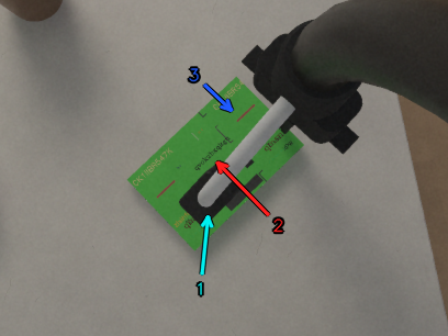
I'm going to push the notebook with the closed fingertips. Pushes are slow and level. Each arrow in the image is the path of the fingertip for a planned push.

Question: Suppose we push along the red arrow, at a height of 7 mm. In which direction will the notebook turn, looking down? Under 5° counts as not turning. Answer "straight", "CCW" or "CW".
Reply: straight
